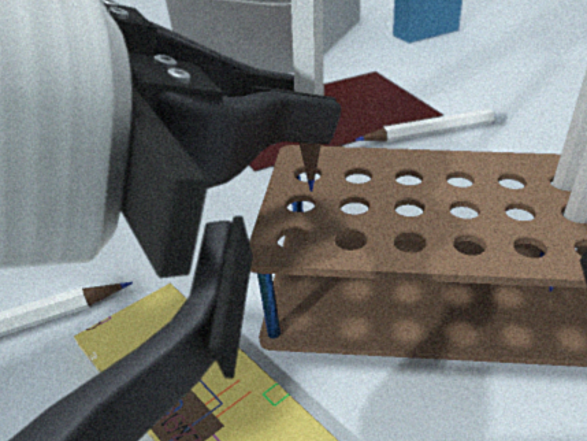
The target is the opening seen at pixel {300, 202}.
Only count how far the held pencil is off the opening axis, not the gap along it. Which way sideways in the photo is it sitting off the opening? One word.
right
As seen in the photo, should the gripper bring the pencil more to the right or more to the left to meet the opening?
It should bring it more to the left.
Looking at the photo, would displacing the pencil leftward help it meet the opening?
Yes
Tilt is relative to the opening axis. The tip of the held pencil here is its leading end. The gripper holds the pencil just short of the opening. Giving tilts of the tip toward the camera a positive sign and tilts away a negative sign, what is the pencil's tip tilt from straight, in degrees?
+10.4°
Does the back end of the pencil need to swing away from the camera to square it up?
No
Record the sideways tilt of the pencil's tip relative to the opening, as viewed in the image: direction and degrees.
Left, 2.6°
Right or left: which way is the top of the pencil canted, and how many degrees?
Right, 2.6 degrees
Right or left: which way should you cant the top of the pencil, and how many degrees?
Left, 2.6 degrees
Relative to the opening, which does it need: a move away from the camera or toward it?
away
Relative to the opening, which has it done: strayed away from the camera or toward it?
toward
